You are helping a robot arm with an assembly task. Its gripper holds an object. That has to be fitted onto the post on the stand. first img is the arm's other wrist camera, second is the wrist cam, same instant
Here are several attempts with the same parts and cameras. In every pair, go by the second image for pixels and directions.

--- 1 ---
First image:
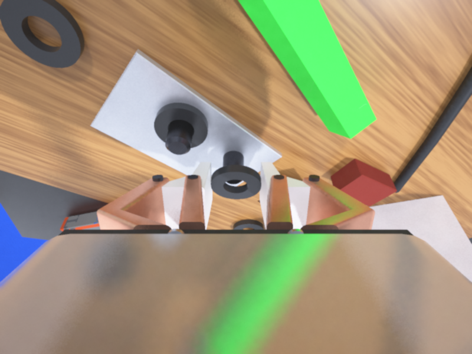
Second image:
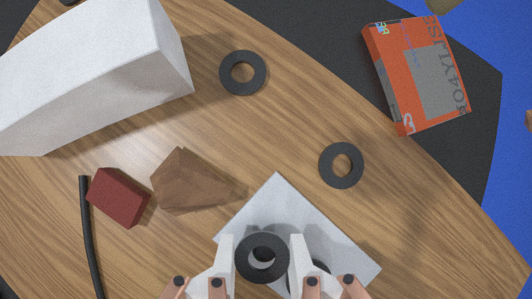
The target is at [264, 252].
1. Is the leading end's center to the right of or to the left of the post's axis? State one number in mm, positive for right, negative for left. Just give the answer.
-1.7

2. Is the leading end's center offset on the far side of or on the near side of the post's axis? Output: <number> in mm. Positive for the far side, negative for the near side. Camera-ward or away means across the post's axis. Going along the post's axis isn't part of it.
+1.4

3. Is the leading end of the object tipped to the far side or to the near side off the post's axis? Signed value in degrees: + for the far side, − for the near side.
+3.5

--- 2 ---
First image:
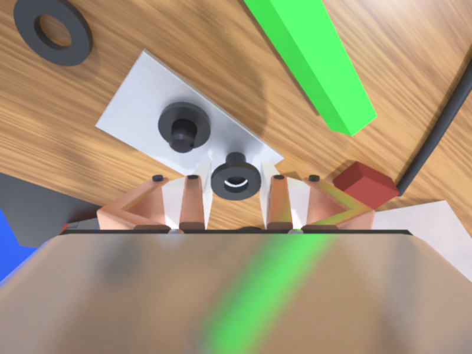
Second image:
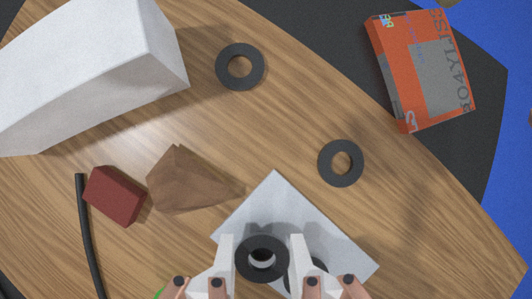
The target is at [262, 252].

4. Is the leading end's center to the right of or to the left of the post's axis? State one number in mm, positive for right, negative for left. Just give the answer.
-0.2

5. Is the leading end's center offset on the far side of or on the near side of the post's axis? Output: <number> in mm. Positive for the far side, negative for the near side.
+1.7

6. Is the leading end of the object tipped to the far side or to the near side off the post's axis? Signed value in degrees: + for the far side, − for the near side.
-0.5

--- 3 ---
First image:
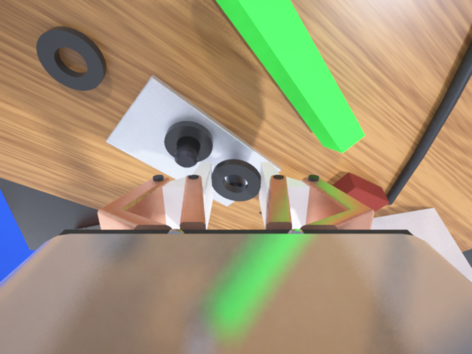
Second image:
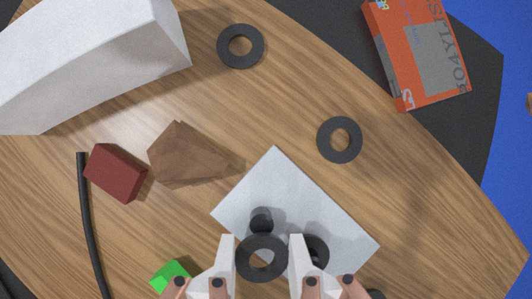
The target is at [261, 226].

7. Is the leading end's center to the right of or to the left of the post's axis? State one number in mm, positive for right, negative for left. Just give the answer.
-1.8

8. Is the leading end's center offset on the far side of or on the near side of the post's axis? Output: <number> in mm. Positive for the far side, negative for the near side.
+14.7

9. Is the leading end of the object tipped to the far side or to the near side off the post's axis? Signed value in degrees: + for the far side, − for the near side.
-5.6

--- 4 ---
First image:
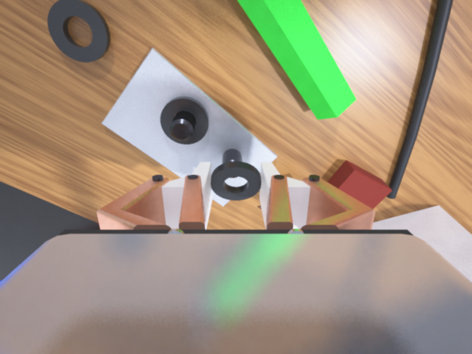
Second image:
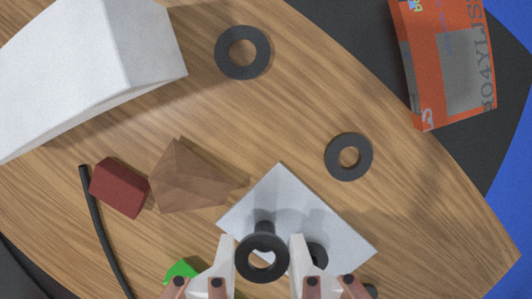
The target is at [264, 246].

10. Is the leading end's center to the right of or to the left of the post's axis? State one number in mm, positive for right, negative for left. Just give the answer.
-1.6

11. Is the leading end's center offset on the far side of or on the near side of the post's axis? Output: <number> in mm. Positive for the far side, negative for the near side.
-0.1

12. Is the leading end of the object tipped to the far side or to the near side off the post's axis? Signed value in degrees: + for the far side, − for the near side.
+15.7
